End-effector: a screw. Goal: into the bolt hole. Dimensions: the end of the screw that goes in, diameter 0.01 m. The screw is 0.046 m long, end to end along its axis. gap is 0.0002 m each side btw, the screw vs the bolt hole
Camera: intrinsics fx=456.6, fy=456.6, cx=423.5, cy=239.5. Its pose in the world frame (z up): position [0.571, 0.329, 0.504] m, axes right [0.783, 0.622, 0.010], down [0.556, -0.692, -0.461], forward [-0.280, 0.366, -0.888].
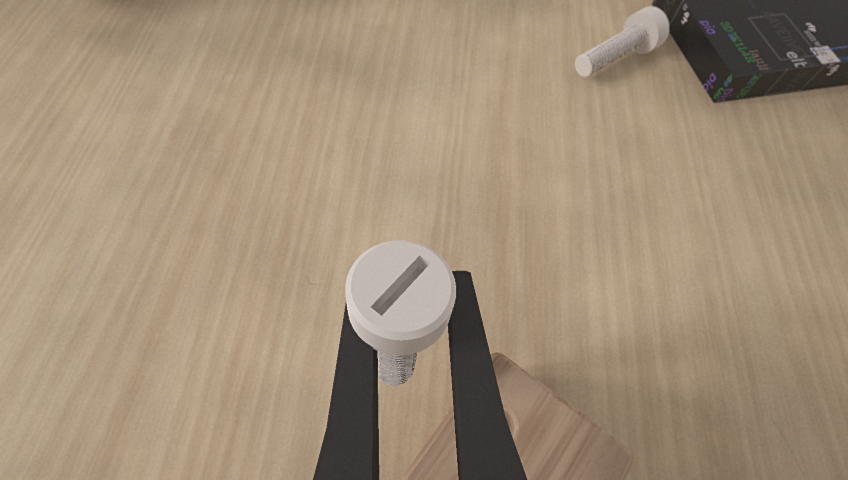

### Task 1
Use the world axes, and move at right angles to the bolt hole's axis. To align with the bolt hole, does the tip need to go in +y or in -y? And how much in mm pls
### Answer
+y, 5.4 mm

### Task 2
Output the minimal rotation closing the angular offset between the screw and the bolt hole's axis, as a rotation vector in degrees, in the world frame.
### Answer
[6, 0, 0]

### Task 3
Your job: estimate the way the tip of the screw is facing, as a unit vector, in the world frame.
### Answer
[0.00, -0.11, -0.99]

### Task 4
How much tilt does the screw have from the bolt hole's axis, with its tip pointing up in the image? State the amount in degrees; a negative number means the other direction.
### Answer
-5

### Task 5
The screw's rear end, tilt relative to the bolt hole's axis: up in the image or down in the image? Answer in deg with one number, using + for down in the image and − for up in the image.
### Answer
-5

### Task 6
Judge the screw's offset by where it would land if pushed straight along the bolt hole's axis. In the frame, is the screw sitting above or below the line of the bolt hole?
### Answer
Above

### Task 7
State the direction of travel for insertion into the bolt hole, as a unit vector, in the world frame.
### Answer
[0.00, 0.00, -1.00]
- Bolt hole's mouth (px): (494, 426)
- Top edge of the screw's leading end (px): (395, 348)
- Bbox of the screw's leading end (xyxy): [375, 348, 413, 386]
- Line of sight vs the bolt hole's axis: 10°
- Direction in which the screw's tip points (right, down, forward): [-0.08, 0.54, 0.84]

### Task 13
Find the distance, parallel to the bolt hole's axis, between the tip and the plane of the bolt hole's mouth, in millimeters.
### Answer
Unclear from nearly end-on: about 3 to 17 mm. A look from the side would help.
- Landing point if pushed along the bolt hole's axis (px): (396, 372)
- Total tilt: 6°
